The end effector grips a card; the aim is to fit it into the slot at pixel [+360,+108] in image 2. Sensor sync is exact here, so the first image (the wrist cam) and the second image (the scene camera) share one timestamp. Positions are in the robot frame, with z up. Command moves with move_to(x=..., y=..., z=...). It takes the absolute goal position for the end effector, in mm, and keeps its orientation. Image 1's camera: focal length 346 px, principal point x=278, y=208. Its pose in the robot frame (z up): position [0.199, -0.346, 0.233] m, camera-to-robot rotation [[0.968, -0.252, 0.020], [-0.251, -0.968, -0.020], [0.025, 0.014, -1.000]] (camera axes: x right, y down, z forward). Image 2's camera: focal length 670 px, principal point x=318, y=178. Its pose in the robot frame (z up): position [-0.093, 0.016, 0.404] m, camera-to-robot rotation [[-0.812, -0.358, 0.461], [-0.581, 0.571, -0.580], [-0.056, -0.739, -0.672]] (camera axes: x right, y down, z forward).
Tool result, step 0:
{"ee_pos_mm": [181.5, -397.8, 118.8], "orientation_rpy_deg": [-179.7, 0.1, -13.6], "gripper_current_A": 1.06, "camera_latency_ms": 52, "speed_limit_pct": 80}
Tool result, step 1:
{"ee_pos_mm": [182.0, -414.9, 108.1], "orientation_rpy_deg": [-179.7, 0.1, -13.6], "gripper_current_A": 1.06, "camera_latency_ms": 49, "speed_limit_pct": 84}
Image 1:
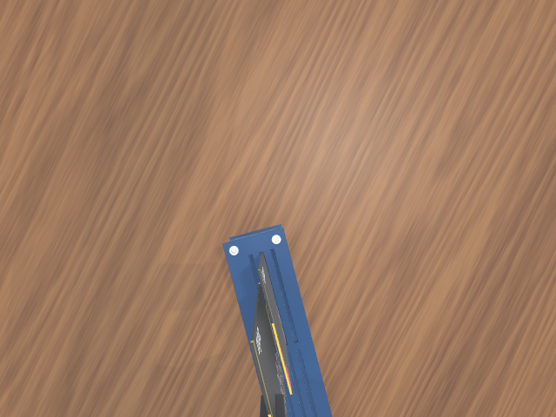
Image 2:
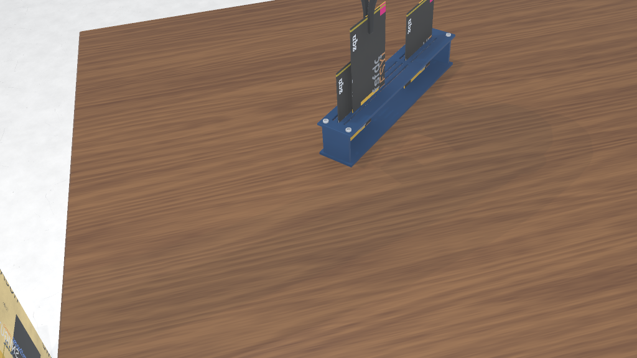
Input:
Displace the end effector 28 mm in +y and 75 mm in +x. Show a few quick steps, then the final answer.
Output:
Now at [182.0, -414.9, 108.1]
Move by [75.0, 28.0, 0.0]
x: 182.0 + 75.0 = 257.0
y: -414.9 + 28.0 = -386.9
z: 108.1 + 0.0 = 108.1
Answer: move_to(x=257.0, y=-386.9, z=108.1)

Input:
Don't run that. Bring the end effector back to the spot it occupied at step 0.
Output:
move_to(x=181.5, y=-397.8, z=118.8)

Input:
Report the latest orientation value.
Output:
[-179.7, 0.1, -13.6]
